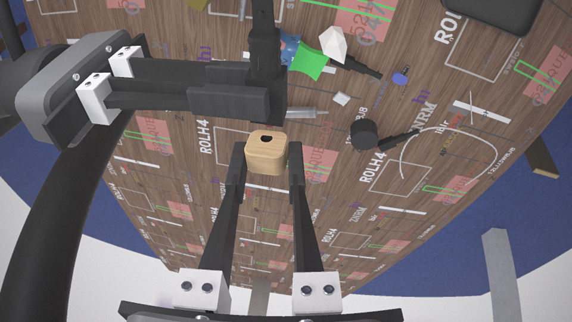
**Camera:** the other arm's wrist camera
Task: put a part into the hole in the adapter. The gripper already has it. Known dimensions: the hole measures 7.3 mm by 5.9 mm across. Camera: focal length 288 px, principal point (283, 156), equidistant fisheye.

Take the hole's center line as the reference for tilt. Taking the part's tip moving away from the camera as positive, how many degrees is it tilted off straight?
9°
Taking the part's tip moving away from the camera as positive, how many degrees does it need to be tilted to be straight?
-9°
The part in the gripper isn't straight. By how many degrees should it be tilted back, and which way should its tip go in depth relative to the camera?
9°, tip toward the camera
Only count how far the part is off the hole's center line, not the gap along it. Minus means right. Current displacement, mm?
-3 mm
